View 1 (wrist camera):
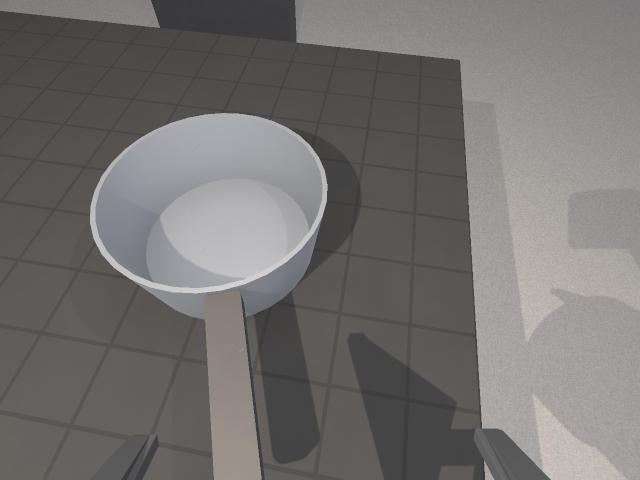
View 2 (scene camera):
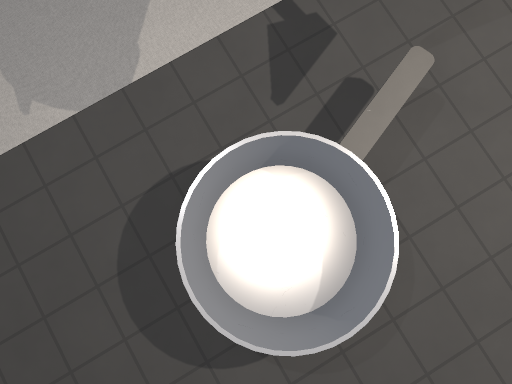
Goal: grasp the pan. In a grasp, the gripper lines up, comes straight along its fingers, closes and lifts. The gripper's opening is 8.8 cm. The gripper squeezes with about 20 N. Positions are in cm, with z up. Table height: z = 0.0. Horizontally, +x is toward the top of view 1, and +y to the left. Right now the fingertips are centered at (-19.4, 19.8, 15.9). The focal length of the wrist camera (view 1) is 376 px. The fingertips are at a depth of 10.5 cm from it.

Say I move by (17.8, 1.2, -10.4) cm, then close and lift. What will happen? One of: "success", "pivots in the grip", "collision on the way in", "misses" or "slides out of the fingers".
pivots in the grip
